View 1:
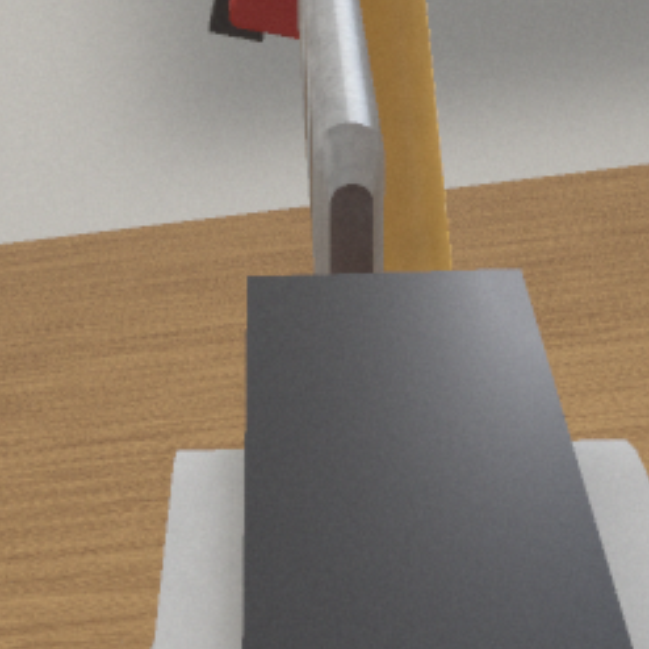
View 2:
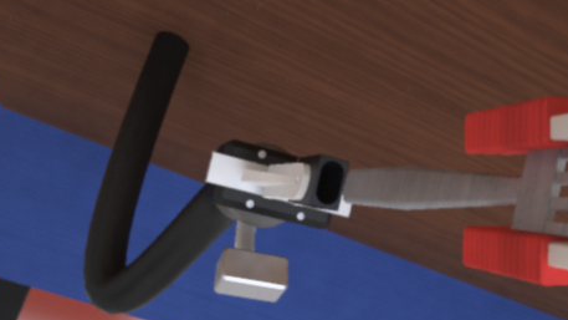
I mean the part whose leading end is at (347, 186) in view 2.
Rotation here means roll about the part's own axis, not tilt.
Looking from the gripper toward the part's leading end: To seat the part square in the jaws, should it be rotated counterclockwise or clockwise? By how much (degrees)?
13° counterclockwise
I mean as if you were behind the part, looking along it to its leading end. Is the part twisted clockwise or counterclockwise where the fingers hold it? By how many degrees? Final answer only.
13° clockwise
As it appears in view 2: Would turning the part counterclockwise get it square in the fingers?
yes
